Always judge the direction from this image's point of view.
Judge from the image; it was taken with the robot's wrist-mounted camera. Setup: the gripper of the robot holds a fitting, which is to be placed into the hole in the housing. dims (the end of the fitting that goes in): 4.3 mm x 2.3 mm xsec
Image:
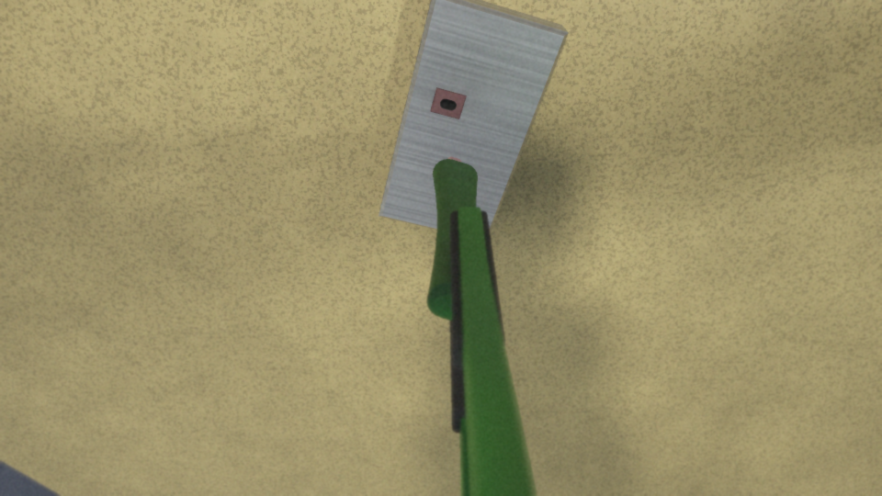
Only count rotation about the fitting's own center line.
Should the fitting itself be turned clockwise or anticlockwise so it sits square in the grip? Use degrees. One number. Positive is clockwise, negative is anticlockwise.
-18
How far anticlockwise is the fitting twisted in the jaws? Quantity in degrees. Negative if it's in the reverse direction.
-18
